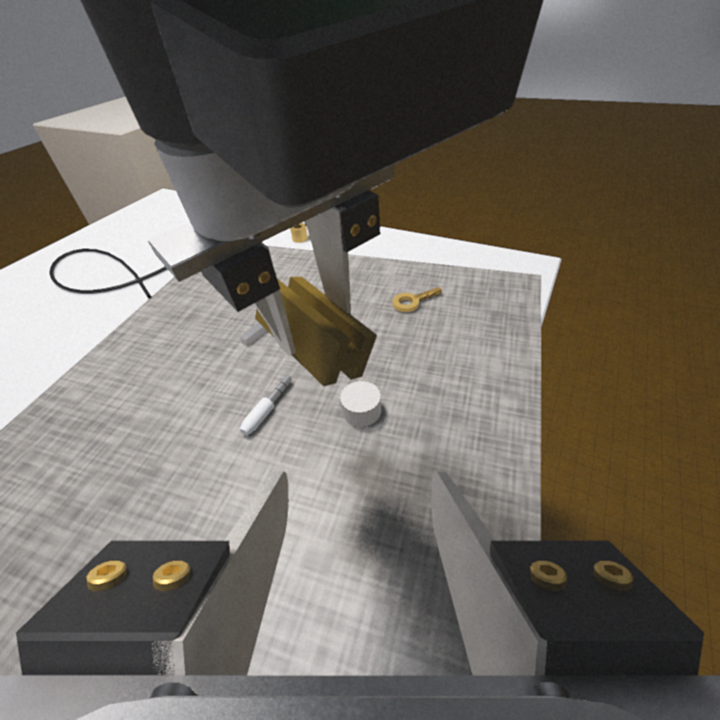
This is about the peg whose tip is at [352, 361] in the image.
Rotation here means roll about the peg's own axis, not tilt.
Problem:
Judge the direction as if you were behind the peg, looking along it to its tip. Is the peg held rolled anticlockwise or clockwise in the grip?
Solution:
Anticlockwise
